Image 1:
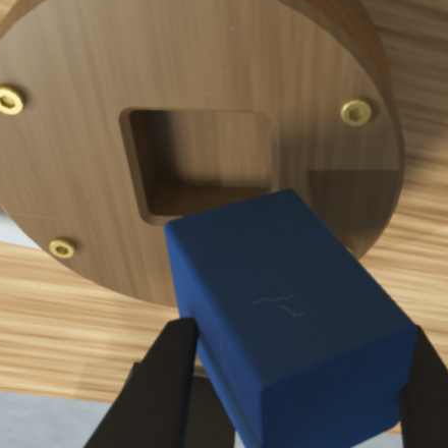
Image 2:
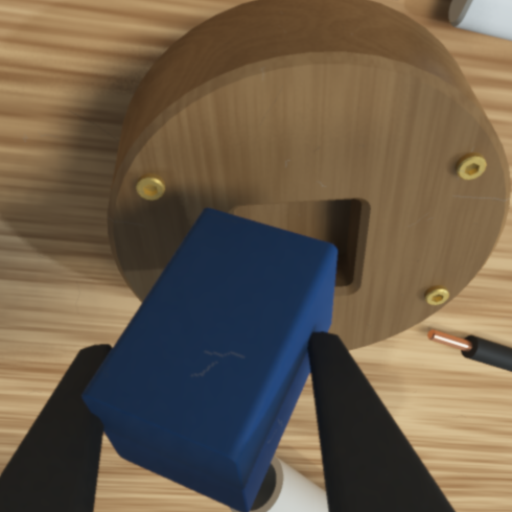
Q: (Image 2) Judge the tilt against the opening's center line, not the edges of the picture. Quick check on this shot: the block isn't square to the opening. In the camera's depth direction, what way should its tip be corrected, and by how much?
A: Away from the camera, 4.7°

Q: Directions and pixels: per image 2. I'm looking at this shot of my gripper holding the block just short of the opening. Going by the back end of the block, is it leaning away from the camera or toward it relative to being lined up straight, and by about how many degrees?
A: Away from the camera, 4.7°

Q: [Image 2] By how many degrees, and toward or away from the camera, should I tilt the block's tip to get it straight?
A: 4.7 degrees, away from the camera.

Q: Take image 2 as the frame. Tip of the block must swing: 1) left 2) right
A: 1

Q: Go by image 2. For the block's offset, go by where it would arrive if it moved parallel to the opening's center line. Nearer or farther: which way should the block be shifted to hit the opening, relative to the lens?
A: Farther

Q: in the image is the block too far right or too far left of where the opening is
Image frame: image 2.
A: too far left
